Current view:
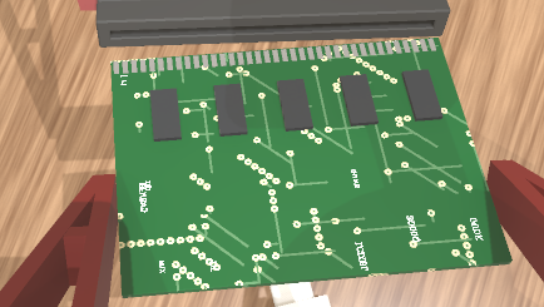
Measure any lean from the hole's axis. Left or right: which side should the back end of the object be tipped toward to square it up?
Left

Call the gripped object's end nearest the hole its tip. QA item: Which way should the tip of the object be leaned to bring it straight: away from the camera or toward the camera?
The tip should be leaned 6° away from the camera.

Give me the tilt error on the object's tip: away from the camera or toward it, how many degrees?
Toward the camera, 6°

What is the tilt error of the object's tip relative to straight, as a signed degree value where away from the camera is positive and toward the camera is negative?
-6°
